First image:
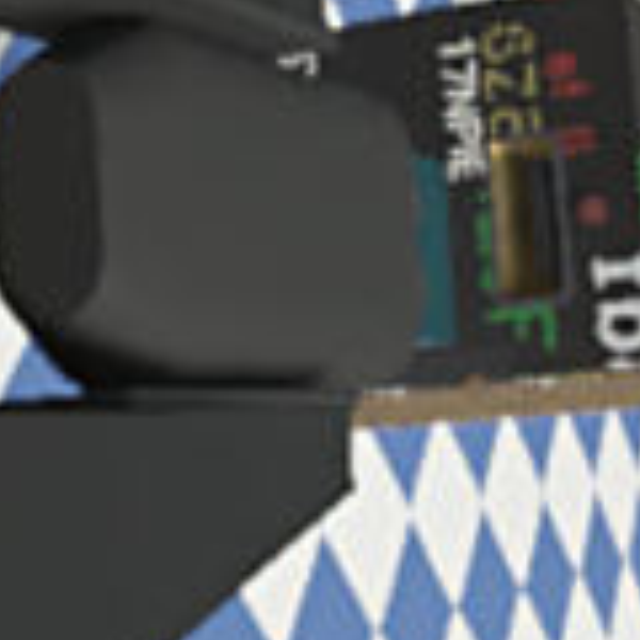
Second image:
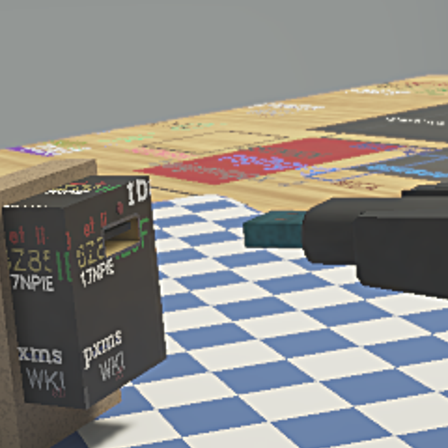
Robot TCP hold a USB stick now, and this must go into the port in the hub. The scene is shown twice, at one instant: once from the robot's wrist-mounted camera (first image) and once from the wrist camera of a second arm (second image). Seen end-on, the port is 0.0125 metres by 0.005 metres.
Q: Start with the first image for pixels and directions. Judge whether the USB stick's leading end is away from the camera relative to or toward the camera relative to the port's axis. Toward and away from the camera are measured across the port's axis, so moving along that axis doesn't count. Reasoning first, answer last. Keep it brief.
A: The first image: tip at (419, 255), port at (527, 219)
The second image: tip at (257, 228), port at (121, 236)
Let g be the gap along the axis, d the offset away from the first image's camera, and s the offset downward in the first image
s ≈ 4.0 mm
In the first image it looks 6.2 mm out along the axis: 0.33 g + 0.94 d - 0.04 s = 6.2
In the second image it looks 23.9 mm out along the axis: 0.86 g - 0.04 d + 0.51 s = 23.9
Solving: g = 25.3 mm, d = -2.1 mm
Answer: toward
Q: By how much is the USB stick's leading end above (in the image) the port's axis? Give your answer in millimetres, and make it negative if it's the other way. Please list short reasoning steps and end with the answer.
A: Tip at (419, 255), port at (527, 219)
Gap along the axis ≈ 25.4 mm
Pushed straight in, it lands at (543, 275)
Its miss has a component of 52.0 px down in the image
Scale that way ≈ 12.91 px/mm
Offset = 52.0 / 12.91 = 4.0 mm
Answer: -4.0
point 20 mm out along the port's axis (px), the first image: (432, 196)
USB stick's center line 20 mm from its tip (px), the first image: (287, 233)
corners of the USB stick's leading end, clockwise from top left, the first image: (382, 169), (446, 161), (457, 343), (393, 348)
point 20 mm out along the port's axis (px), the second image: (218, 238)
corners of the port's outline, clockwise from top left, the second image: (103, 230), (137, 216), (139, 241), (105, 257)
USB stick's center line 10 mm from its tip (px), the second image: (310, 229)
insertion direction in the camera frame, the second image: [-0.82, 0.01, 0.57]
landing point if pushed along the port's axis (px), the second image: (133, 226)
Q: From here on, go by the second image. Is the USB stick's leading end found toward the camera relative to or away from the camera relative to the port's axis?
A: away
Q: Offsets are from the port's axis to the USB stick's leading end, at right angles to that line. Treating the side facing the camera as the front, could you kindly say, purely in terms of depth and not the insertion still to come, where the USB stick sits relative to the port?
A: Behind it
